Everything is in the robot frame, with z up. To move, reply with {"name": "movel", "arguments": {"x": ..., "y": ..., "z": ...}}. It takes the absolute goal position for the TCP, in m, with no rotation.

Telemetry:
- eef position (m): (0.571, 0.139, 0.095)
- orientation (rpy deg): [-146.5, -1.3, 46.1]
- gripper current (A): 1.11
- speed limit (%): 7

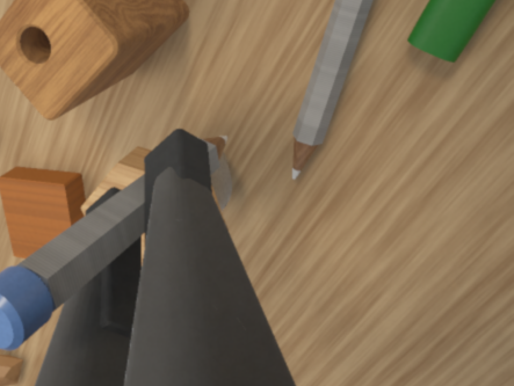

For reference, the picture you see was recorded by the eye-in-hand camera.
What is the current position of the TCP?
(0.571, 0.139, 0.095)
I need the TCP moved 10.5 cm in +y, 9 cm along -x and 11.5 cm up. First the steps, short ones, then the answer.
Now at (0.571, 0.139, 0.095)
Move by (-0.090, 0.105, 0.115)
x: 0.571 - 0.090 = 0.481
y: 0.139 + 0.105 = 0.244
z: 0.095 + 0.115 = 0.210
Answer: {"name": "movel", "arguments": {"x": 0.481, "y": 0.244, "z": 0.210}}
